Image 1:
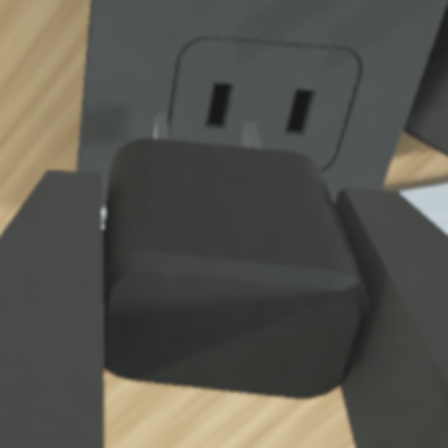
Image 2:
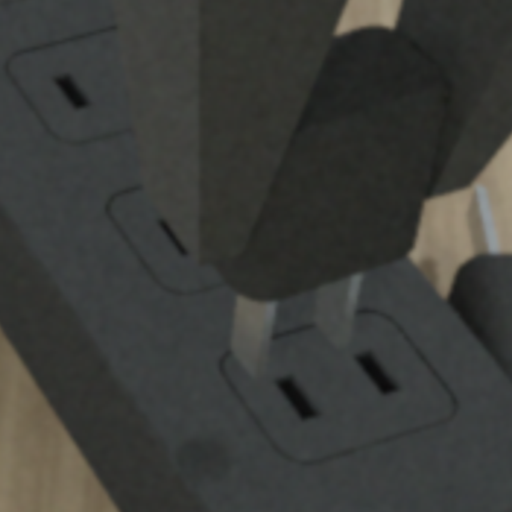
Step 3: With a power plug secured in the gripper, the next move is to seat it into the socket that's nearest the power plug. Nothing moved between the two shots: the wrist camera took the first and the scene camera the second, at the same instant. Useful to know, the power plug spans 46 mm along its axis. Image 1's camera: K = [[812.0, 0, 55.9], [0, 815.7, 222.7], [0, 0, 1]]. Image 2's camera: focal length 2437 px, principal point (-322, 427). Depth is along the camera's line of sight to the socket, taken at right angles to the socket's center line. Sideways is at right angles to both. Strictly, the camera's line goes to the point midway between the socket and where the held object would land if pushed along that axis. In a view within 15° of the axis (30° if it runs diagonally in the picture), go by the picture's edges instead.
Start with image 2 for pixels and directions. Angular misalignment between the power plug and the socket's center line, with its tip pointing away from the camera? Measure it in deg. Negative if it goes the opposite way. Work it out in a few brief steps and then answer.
If it were straight, the power plug would be seen about 44° from end-on
It's seen about 46° from end-on
Its rear end leans 46 - 44 = 2° away from the camera, so its tip points towards the camera
Final answer: -2
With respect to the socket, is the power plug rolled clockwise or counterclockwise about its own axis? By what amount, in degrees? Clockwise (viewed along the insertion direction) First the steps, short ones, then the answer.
Across its tip, its midline runs from (242, 366) to (334, 334)
Matched to the socket, that would run from (242, 365) to (335, 334)
So it's rolled about 1° counterclockwise
Final answer: Counterclockwise, 1°
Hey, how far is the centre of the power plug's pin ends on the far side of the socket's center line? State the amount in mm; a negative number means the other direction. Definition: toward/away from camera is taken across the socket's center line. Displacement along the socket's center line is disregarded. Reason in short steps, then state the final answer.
Image 2: tip at (288, 350), socket at (337, 384)
Image 1: tip at (202, 136), socket at (259, 109)
Let g be the gap along the axis, d the offset away from image 2's camera, and s the offset to the right in image 2
s ≈ -7.5 mm
In image 2 it looks 2.7 mm out along the axis: 0.69 g + 0.72 d + 0.01 s = 2.7
In image 1 it looks -8.8 mm across the axis (right is positive): 0.93 d + 0.37 s = -8.8
Solving: g = 10.8 mm, d = -6.5 mm
Final answer: -6.5
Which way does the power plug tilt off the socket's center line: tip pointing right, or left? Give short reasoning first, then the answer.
Tip at (288, 350)
30 mm back along its center line: (316, 180)
If it were straight, that would be at (334, 188)
The difference has a component of 20.1 px left
At about 8.21 px/mm, that's 20.1 / 8.21 = 2.4 mm
Its rear end leans asin(2.4 / 30) = 5° that way, so its tip points right
Final answer: Right
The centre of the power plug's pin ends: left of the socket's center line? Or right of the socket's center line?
Left
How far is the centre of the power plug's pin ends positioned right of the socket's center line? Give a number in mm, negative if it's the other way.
-7.5
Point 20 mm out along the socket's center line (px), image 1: (280, 177)
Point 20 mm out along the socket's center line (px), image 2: (368, 284)
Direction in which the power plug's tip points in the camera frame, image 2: [0.07, 0.69, 0.72]
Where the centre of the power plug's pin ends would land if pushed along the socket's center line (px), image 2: (273, 402)
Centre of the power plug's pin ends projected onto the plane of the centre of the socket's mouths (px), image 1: (197, 102)
